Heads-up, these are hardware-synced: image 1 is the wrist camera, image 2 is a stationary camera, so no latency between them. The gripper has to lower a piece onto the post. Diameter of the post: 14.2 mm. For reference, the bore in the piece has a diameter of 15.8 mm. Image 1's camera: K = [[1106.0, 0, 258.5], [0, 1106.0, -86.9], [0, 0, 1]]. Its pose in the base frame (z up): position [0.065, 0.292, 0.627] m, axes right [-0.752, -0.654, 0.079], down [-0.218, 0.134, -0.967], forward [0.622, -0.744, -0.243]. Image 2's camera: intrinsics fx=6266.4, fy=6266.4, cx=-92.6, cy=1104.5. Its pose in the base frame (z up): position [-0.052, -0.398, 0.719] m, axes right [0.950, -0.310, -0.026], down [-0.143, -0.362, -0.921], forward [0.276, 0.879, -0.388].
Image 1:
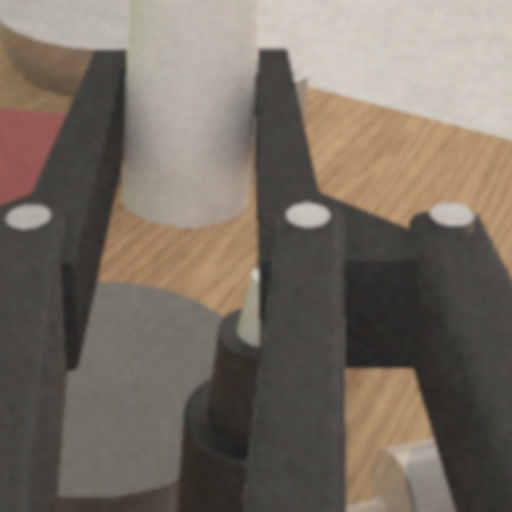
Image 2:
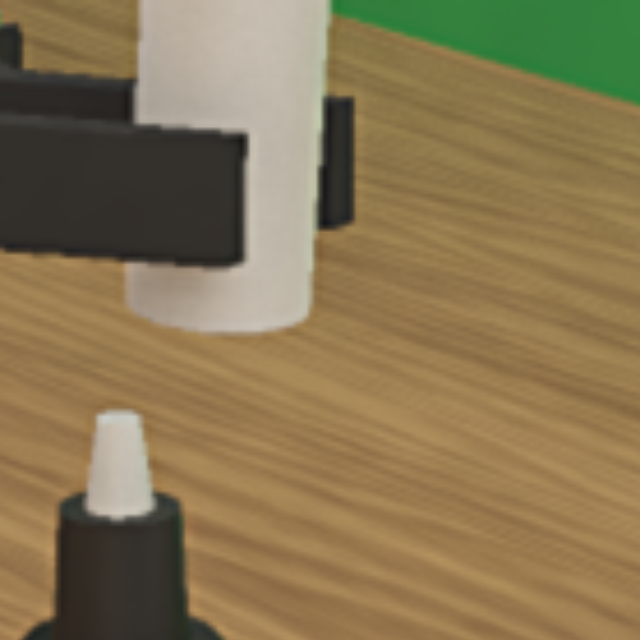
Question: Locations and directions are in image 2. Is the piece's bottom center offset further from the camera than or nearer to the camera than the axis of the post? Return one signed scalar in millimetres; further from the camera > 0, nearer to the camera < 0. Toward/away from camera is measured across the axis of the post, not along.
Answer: 8.9
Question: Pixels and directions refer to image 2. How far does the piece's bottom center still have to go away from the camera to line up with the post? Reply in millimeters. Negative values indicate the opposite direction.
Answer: -8.9
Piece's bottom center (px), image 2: (217, 308)
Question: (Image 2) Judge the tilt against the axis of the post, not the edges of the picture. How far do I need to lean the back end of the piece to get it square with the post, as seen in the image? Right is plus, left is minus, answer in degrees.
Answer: -4°
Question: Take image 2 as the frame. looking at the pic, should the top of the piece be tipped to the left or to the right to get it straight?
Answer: left
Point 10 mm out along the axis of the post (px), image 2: (117, 322)
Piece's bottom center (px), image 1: (185, 198)
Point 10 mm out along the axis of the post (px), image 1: (271, 213)
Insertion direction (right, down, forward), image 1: [-0.08, 0.97, 0.24]
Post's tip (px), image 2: (118, 417)
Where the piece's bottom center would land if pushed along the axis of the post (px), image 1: (181, 252)
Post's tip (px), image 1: (266, 275)
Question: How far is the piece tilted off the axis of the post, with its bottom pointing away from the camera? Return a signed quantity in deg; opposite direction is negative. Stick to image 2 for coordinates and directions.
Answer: 1
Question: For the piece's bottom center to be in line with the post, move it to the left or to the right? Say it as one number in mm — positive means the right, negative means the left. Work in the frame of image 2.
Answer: -10.2
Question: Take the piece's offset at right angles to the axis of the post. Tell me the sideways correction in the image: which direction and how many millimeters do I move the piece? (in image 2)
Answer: Left, 10.2 mm
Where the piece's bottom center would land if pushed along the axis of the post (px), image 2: (217, 391)
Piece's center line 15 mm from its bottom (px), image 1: (190, 102)
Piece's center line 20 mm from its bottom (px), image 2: (228, 116)
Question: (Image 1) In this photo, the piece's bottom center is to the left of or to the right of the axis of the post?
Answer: Left
